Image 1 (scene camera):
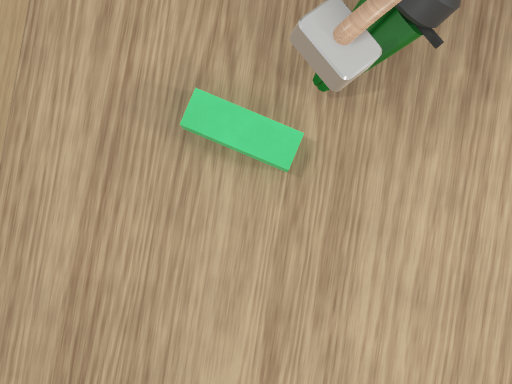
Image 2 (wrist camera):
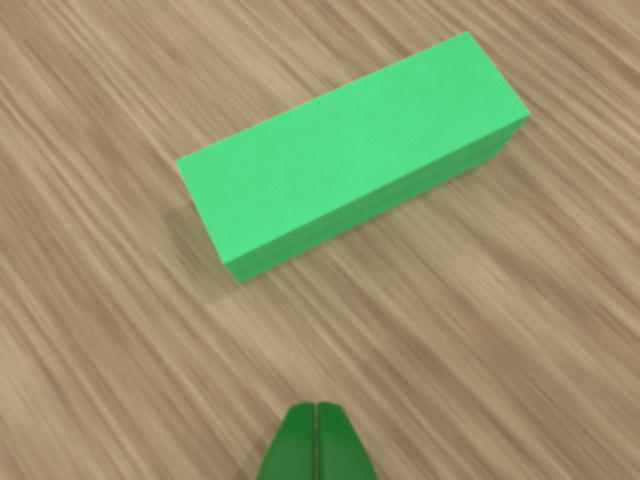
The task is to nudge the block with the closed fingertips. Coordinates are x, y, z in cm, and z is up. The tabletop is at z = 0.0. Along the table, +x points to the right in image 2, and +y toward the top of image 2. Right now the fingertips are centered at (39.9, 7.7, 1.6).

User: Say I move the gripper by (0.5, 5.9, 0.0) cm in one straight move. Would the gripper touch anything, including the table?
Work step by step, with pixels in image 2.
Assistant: Path of the gripper's tip: (315, 409) to (332, 203)
Height above the table: 1.6 cm to 1.6 cm
After 4.9 cm, a finger hits the block at (309, 229).
Answer: Yes.
